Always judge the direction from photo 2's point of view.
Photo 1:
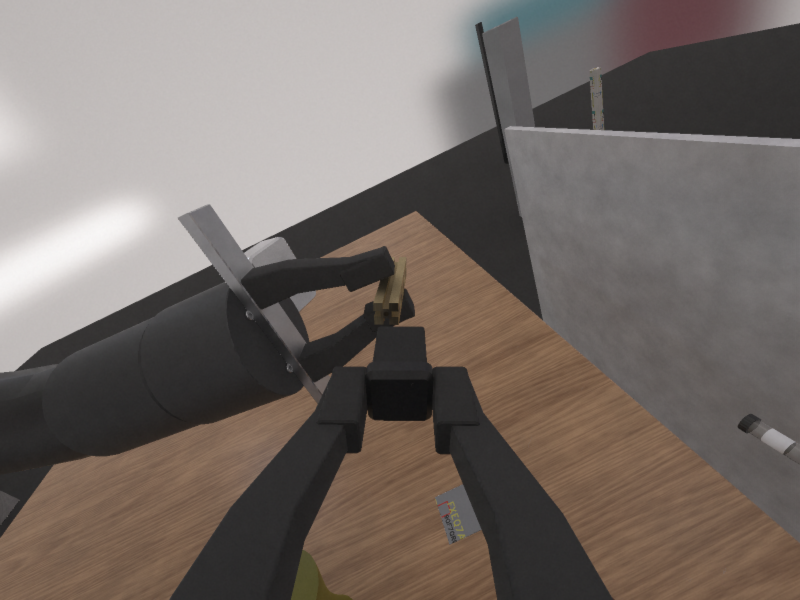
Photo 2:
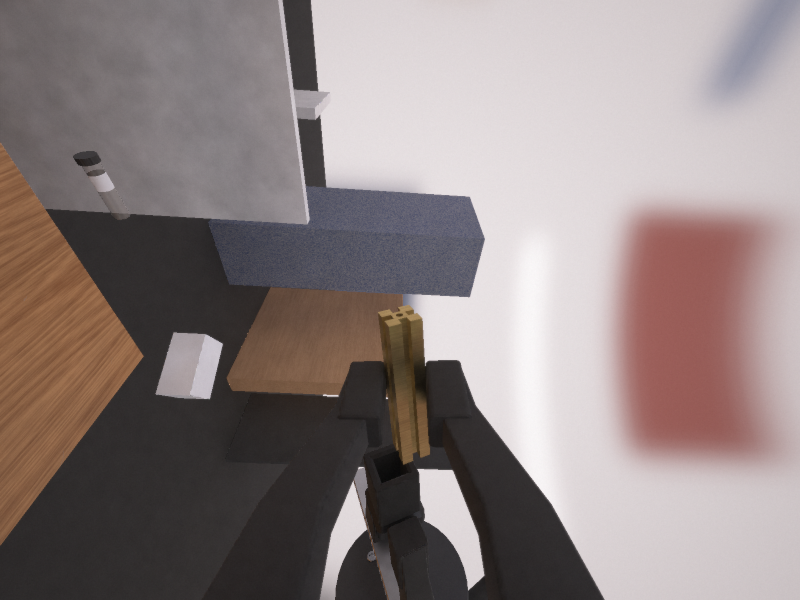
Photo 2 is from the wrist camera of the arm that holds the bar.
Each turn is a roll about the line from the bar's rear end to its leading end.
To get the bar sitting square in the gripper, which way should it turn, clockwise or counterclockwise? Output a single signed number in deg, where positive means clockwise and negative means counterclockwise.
+23
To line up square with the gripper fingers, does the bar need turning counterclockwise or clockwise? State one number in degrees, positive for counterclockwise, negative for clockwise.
-23
